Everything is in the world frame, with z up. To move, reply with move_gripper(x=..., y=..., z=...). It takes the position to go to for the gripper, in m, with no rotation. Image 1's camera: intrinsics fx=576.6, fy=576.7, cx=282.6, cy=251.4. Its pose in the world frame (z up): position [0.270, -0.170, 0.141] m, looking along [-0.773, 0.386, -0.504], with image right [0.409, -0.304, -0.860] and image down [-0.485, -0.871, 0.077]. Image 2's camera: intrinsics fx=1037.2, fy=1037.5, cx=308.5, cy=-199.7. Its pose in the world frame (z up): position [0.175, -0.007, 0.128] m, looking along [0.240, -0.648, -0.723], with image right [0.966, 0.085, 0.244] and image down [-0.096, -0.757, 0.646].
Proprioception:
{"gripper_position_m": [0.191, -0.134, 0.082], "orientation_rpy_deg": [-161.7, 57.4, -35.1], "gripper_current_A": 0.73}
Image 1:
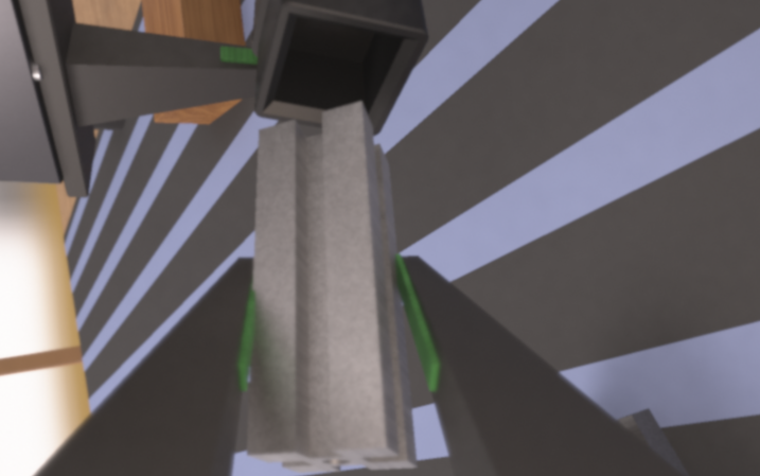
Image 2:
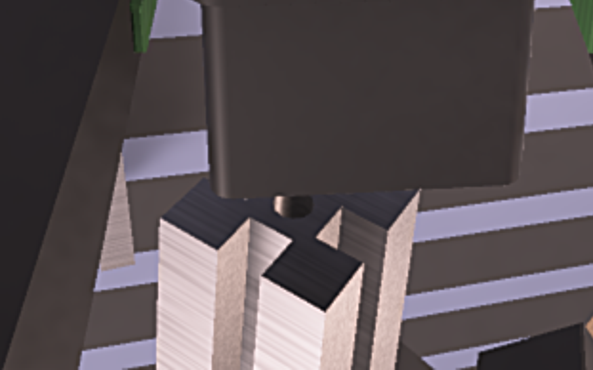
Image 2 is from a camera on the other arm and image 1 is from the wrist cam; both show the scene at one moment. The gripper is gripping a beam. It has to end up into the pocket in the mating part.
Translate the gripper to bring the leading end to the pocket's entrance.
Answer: move_gripper(x=0.197, y=-0.122, z=0.078)
